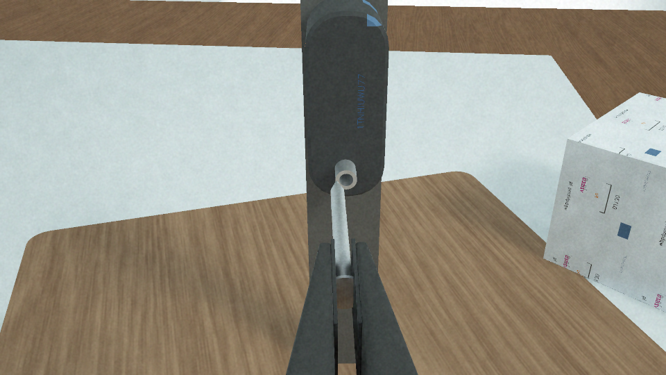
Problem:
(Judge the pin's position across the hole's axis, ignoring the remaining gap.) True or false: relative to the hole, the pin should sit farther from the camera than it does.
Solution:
True

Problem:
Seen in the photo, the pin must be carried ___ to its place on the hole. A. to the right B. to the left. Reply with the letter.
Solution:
A
